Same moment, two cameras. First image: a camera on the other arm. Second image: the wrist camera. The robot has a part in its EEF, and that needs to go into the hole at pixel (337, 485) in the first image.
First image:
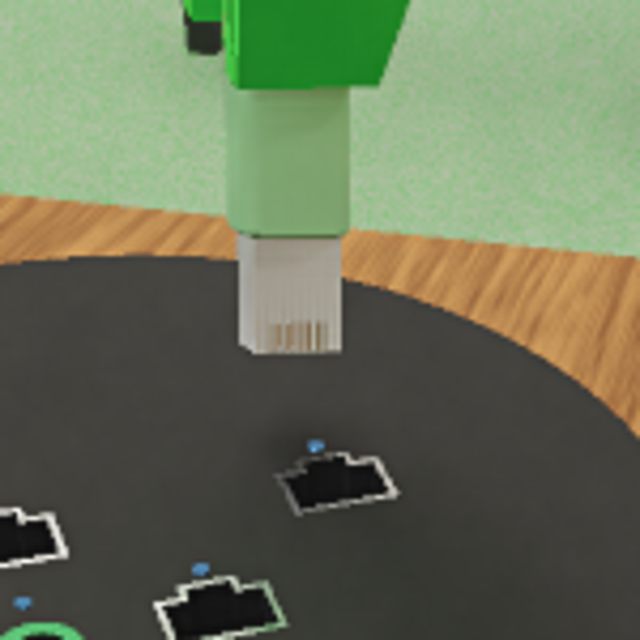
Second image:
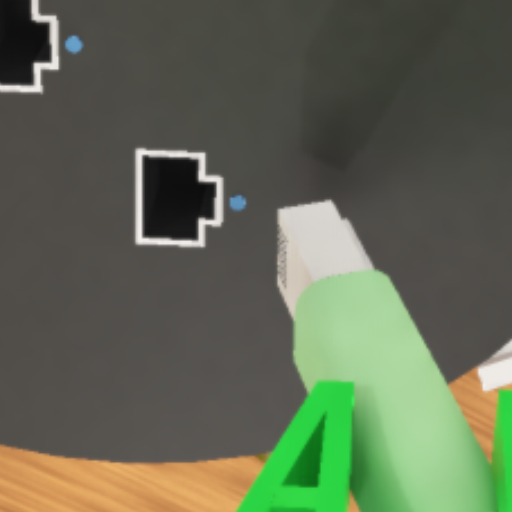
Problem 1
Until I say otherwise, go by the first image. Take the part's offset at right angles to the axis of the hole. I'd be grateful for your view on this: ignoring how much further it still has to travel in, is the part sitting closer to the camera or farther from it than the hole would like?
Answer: farther
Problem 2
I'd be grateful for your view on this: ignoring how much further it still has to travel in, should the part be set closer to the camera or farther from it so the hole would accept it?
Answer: closer
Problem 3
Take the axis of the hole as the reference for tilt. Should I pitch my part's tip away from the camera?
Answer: Yes.
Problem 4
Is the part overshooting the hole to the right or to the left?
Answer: left
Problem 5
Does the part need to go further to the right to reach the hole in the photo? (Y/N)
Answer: Y
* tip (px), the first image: (290, 348)
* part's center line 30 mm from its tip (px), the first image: (287, 109)
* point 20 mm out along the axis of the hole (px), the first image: (335, 353)
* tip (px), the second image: (303, 241)
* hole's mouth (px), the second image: (170, 198)
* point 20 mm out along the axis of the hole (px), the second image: (147, 282)
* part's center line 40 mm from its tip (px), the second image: (417, 476)
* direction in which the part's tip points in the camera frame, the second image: [-0.35, -0.51, 0.79]
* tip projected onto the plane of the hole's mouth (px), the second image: (307, 202)
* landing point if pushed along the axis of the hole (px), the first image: (292, 410)
